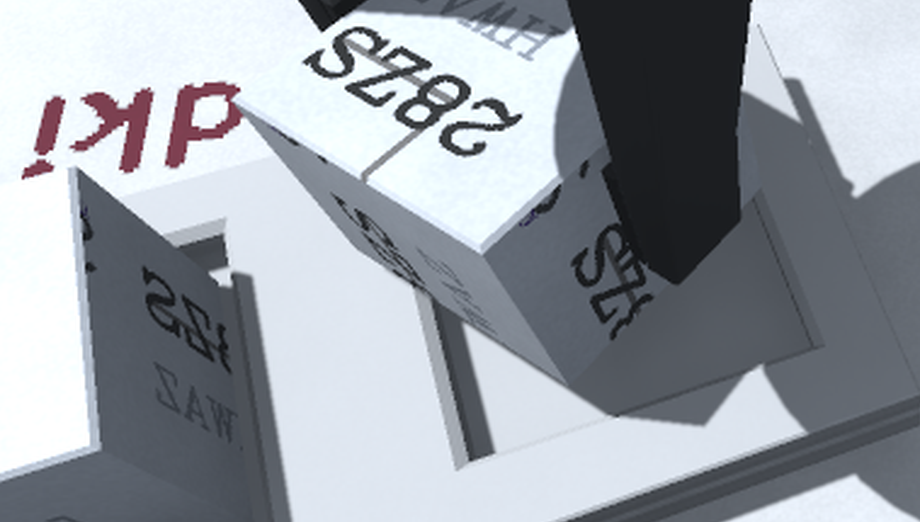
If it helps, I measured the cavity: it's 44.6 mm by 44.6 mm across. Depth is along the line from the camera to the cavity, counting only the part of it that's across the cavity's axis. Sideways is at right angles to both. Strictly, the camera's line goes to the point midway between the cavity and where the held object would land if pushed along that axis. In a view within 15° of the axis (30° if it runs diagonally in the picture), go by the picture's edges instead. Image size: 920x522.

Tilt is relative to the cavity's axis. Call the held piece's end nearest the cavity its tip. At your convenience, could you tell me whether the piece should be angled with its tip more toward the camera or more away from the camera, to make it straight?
Away
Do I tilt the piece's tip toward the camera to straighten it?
No.
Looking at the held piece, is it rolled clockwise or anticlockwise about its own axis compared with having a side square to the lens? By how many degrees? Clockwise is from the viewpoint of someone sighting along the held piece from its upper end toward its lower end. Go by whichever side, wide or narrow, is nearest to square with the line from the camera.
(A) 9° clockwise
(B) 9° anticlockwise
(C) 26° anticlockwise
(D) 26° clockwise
C
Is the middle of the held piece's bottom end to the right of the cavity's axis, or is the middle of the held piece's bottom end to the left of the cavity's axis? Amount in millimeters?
2 mm left
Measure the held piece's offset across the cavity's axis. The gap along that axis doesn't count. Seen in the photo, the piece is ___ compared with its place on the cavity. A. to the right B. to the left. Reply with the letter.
B
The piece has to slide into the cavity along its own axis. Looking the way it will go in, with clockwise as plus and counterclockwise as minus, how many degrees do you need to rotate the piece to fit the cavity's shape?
+34°
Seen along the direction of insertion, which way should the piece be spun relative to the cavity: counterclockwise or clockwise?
It should be spun clockwise.
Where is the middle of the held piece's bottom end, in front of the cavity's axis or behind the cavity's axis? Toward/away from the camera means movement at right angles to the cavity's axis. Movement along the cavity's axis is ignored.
Behind
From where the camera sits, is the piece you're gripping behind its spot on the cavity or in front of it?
Behind
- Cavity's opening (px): [599, 256]
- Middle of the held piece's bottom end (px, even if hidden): [564, 219]
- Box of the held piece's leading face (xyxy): [364, 83, 757, 382]
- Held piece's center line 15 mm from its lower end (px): [522, 136]
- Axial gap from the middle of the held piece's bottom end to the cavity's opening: 4 mm
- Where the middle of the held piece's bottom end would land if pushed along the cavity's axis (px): [573, 235]
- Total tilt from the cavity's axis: 5°
